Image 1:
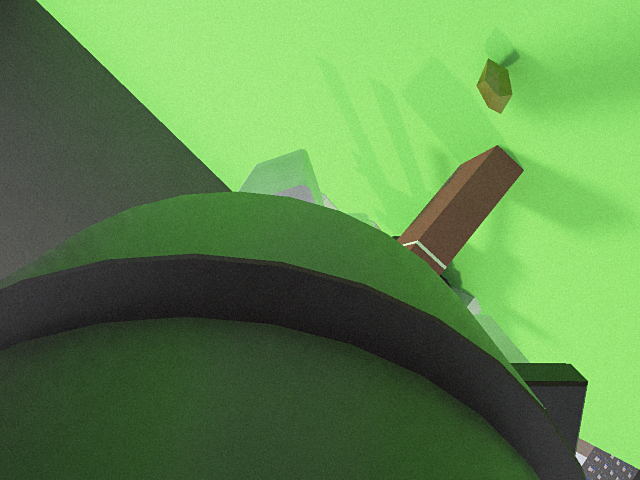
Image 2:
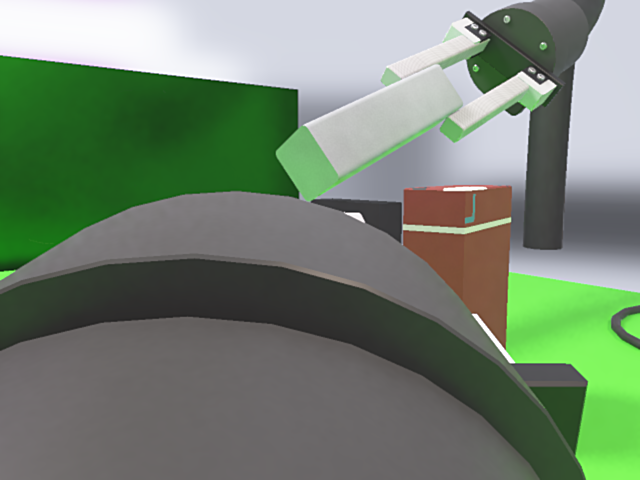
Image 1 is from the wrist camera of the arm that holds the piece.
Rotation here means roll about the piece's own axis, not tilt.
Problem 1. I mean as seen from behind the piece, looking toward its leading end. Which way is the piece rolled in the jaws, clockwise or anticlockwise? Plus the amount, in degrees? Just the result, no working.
anticlockwise, 20°
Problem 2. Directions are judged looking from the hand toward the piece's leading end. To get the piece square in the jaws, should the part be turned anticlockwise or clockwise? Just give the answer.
clockwise
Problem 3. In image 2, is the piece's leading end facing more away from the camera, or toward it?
toward
